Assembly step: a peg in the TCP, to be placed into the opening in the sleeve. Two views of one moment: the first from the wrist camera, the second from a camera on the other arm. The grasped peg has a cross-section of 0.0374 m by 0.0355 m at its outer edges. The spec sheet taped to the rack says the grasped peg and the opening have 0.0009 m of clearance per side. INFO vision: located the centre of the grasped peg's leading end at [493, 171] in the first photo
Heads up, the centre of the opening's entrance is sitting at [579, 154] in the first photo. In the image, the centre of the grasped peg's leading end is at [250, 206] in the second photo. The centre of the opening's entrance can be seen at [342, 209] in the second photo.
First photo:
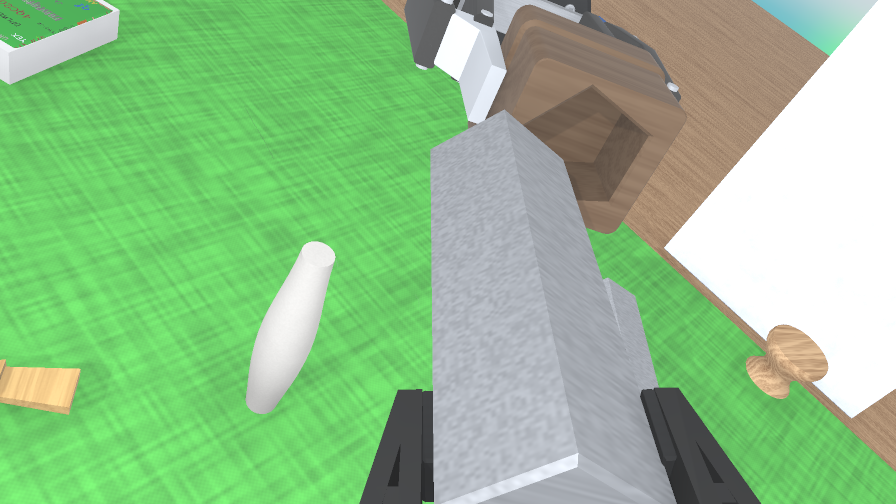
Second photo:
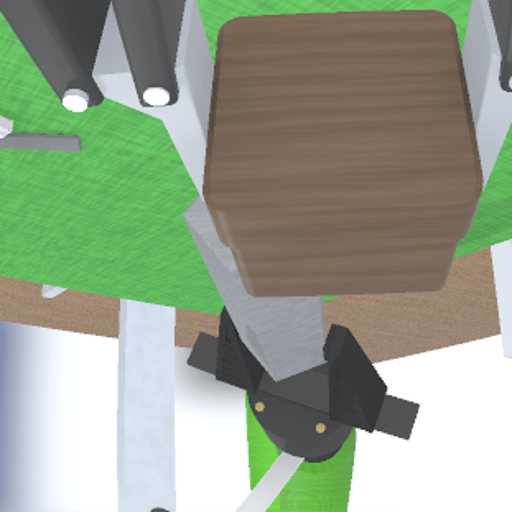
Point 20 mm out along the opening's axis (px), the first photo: [592, 188]
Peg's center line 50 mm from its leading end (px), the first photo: [511, 280]
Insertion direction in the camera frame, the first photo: [-0.02, -0.59, 0.81]
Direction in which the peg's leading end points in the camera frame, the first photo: [-0.03, -0.59, 0.81]
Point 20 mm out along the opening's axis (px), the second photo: [343, 245]
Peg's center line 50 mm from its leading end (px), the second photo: [271, 279]
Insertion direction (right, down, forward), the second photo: [-0.02, -0.51, -0.86]
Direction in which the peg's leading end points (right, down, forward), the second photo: [-0.03, -0.51, -0.86]
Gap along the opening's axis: 12 mm
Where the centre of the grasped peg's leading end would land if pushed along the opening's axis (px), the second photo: [244, 184]
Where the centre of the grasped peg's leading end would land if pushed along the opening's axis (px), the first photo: [491, 151]

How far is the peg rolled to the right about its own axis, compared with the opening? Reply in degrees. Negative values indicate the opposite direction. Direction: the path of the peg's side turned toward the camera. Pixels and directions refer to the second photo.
3

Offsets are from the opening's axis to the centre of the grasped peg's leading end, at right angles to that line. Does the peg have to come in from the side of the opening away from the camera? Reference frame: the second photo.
Yes

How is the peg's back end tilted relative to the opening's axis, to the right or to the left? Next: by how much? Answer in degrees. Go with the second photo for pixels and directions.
0°
